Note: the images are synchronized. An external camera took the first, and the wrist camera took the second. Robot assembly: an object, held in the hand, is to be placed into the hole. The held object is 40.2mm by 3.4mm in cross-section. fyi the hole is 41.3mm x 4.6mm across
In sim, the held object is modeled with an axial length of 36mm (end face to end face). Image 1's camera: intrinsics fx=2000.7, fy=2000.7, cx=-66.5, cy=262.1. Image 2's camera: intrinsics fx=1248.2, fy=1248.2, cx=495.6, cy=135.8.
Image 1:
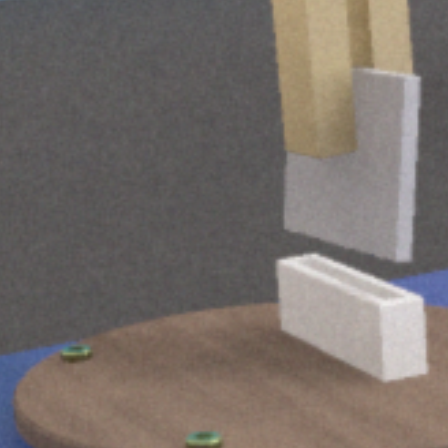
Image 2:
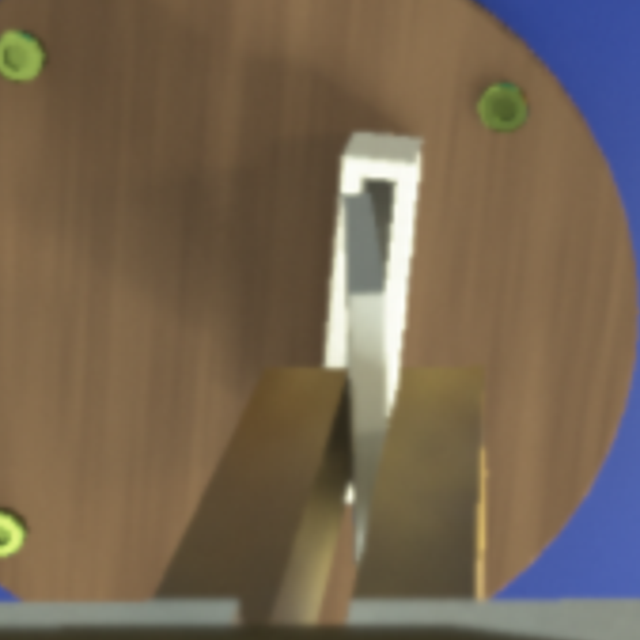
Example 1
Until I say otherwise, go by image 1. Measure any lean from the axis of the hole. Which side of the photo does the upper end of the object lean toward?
The right.
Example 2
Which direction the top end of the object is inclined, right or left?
It is inclined to the right.
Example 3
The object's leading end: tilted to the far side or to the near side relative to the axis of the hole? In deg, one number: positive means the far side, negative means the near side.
-3
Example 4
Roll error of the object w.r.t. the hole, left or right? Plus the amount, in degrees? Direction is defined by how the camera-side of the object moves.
7° right
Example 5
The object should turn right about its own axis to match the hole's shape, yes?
no
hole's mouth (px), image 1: (346, 277)
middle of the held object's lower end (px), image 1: (344, 244)
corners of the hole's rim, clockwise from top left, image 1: (291, 260), (311, 257), (406, 296), (385, 300)
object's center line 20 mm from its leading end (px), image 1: (348, 145)
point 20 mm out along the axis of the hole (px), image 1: (340, 180)
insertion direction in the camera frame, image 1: [0.10, 0.97, 0.22]
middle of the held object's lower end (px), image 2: (361, 353)
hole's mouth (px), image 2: (363, 336)
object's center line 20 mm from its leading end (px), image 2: (367, 425)
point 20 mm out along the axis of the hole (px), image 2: (348, 401)
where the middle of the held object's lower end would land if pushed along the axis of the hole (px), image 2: (365, 333)
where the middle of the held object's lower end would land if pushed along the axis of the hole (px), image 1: (346, 277)
